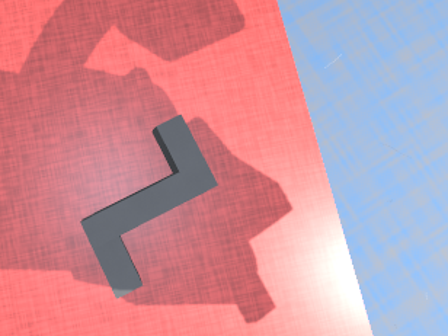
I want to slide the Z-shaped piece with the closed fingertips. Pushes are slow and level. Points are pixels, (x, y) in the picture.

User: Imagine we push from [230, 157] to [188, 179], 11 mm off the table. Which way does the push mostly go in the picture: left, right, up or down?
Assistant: left

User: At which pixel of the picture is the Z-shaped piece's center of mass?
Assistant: [147, 202]

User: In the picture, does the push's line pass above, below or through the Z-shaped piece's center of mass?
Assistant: Through it

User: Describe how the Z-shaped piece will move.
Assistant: It slides along with almost no turn.
